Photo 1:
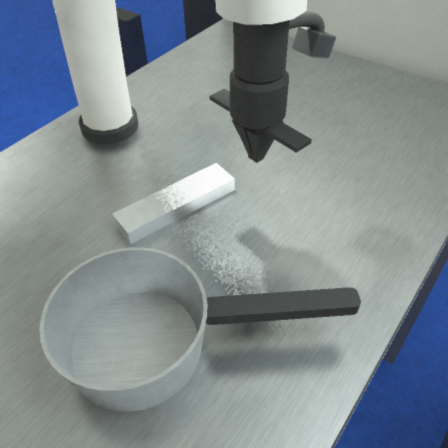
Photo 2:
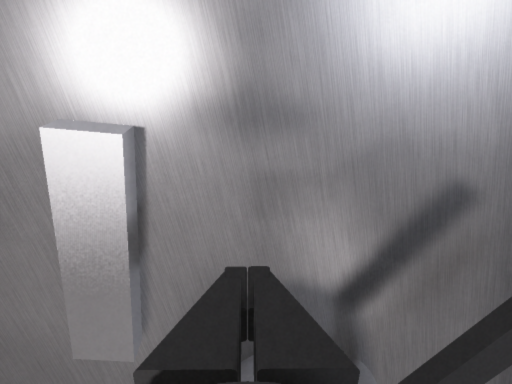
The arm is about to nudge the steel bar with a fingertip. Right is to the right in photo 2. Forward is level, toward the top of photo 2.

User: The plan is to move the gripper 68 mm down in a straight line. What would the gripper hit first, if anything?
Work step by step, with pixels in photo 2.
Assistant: Path of the gripper's tip: [247, 280] to [247, 194]
Height above the table: 106 mm to 37 mm
Nothing is in the way.
Answer: Nothing
